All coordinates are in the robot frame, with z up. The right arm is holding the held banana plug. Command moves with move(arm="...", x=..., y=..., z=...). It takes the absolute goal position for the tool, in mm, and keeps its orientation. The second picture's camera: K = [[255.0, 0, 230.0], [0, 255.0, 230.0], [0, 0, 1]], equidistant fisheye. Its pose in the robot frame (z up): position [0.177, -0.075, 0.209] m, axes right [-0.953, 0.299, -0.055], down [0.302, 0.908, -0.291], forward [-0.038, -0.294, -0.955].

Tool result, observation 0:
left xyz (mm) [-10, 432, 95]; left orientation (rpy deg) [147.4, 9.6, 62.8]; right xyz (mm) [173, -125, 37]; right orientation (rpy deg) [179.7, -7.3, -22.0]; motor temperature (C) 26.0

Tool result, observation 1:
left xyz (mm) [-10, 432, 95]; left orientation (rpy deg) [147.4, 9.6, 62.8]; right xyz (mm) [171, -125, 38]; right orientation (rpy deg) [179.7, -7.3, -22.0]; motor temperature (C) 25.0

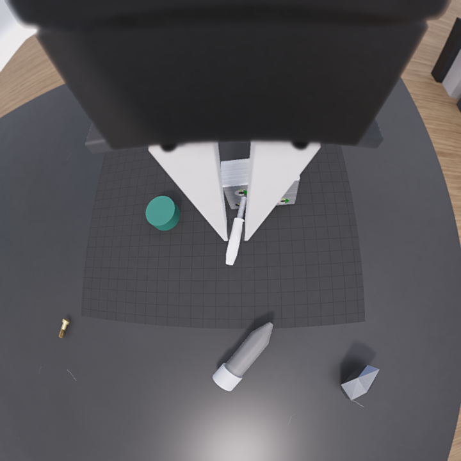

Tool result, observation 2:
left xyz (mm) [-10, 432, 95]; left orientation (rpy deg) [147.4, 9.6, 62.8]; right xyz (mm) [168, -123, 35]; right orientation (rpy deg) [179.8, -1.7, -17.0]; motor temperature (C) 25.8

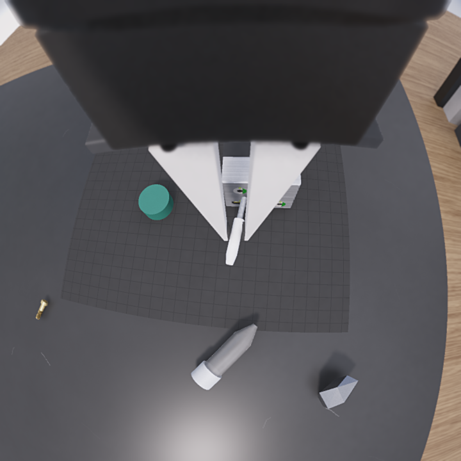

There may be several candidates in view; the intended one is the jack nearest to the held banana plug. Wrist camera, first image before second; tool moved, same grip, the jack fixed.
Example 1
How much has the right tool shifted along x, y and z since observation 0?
[-5, 2, -2]
